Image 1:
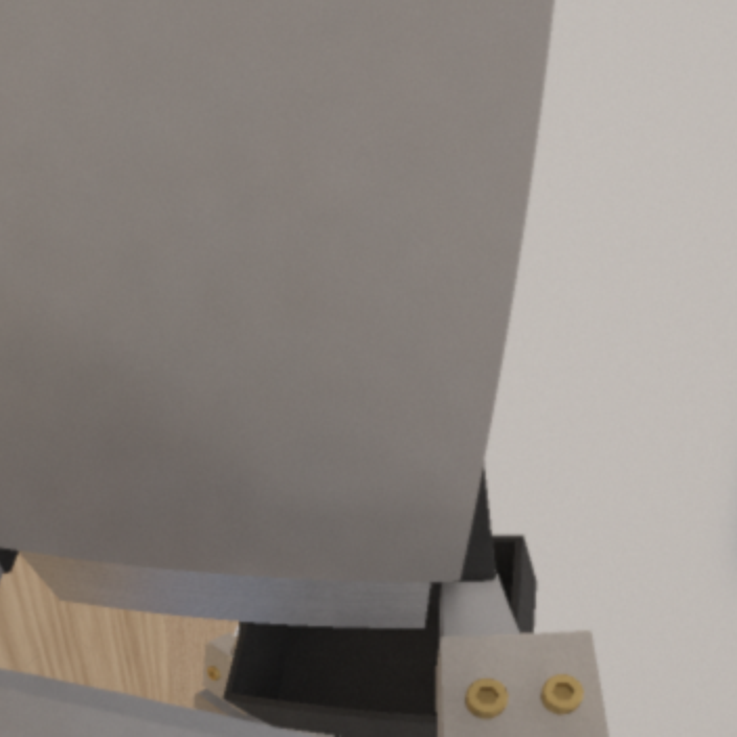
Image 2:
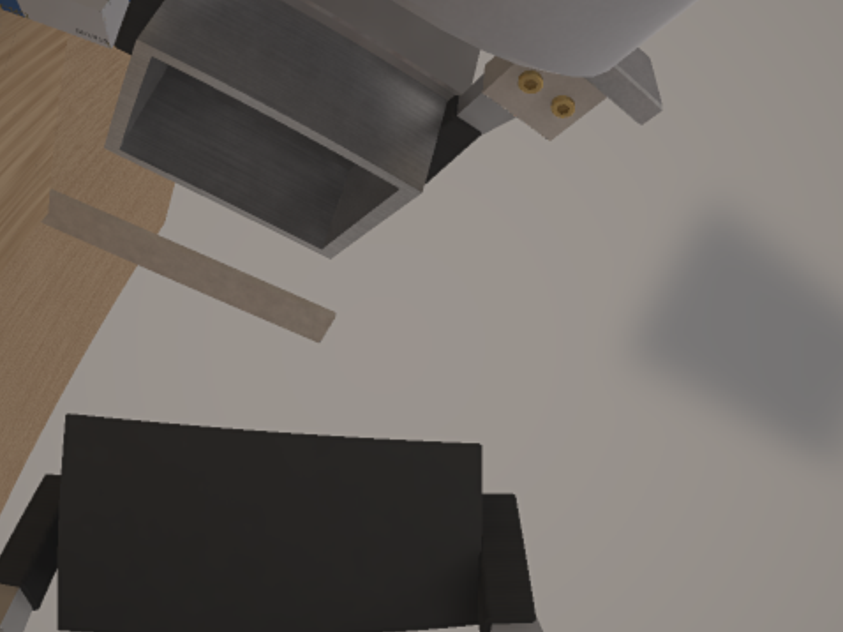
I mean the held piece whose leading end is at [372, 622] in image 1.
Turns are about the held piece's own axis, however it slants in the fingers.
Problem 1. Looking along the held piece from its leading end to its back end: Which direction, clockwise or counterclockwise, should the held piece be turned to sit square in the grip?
clockwise

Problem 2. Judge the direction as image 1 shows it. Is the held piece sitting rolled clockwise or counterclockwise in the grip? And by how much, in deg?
24° counterclockwise

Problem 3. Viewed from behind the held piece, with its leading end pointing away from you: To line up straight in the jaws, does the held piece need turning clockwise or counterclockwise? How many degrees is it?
24° counterclockwise

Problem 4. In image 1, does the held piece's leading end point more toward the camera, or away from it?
toward
